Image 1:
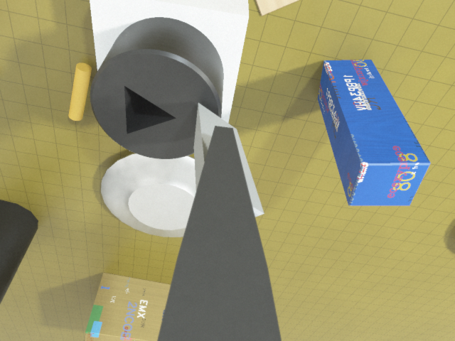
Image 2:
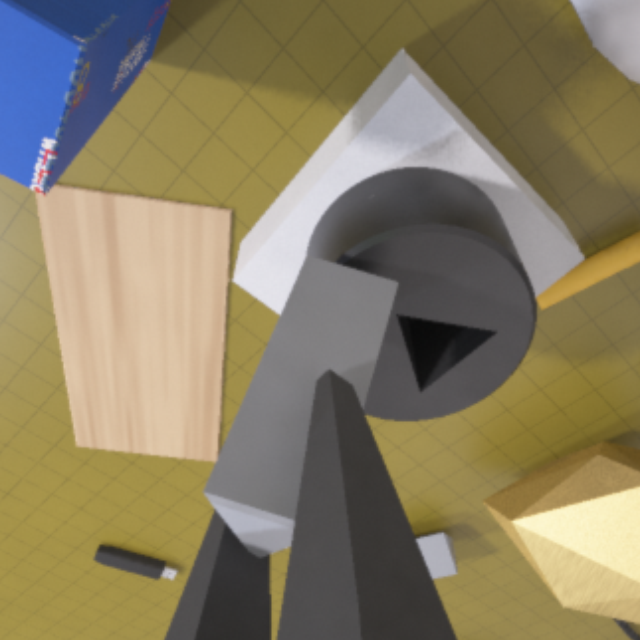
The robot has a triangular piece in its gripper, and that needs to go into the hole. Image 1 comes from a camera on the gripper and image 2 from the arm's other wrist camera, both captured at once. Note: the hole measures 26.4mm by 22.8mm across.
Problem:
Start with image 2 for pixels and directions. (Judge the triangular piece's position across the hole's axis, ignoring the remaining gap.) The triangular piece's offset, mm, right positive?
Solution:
-19.4 mm
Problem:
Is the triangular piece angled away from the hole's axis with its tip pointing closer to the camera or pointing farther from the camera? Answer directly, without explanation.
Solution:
closer
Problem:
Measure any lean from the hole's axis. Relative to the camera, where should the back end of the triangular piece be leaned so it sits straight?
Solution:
Toward the camera
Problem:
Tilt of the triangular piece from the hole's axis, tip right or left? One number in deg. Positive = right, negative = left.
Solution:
15
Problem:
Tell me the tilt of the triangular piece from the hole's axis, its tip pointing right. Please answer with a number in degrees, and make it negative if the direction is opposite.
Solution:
15
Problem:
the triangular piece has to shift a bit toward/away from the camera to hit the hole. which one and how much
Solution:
away, 23.7 mm
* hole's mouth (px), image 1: x=142, y=113
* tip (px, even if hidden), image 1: x=209, y=125
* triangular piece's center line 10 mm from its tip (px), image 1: x=210, y=134
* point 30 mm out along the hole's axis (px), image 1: x=127, y=157
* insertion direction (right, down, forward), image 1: [0.02, -0.69, 0.72]
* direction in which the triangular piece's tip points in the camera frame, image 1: [-0.10, -0.49, 0.87]
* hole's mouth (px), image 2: x=438, y=347
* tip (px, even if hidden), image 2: x=348, y=287
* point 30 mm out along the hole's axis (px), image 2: x=455, y=427
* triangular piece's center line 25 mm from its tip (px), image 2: x=321, y=362
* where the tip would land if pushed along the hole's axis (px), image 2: x=347, y=279
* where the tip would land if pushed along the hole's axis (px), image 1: x=210, y=121
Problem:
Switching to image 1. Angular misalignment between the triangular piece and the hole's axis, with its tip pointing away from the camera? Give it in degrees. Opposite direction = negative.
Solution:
16
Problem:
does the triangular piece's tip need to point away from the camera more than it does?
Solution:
no
